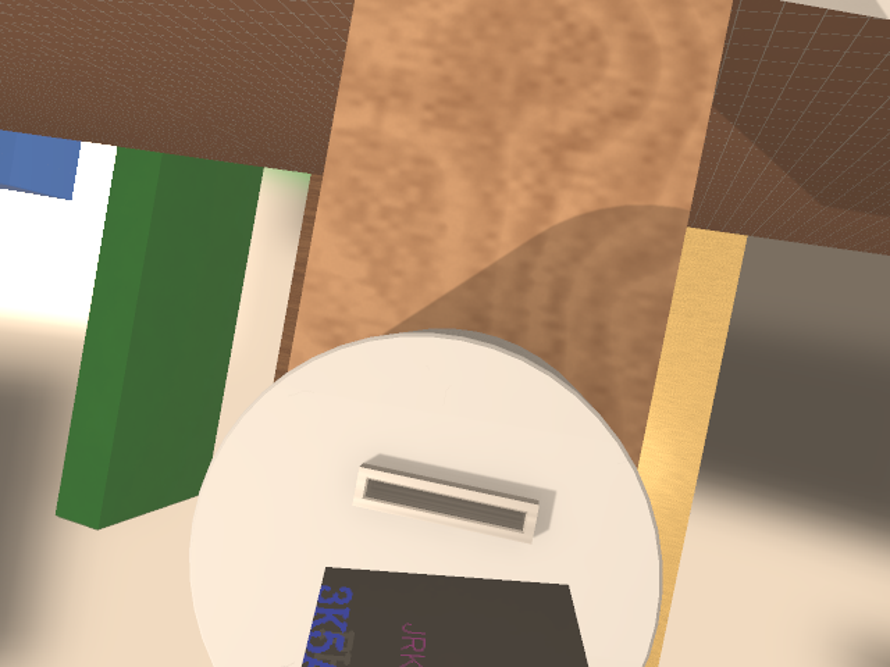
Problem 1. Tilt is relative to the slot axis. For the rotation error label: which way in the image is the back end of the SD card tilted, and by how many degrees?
Right, 10°
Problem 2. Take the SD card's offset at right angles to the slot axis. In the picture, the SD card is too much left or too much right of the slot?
Too much right
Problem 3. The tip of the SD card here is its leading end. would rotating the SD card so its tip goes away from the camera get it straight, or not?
yes
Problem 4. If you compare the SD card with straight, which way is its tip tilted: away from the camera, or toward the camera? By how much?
Toward the camera, 17 degrees
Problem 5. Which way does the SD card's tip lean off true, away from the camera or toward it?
Toward
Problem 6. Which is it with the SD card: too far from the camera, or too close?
Too close to the camera, 3.3 mm.
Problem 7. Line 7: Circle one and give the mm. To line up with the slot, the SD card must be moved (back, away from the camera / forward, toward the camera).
Back, away from the camera, 3.3 mm
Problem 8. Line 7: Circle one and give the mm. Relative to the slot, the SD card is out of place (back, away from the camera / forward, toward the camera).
Forward, toward the camera, 3.3 mm
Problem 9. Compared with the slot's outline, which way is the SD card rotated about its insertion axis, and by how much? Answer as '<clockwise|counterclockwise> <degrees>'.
counterclockwise 5
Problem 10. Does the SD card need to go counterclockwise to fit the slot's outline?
No
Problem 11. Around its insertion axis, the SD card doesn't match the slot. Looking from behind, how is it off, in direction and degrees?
Counter-clockwise by 5°
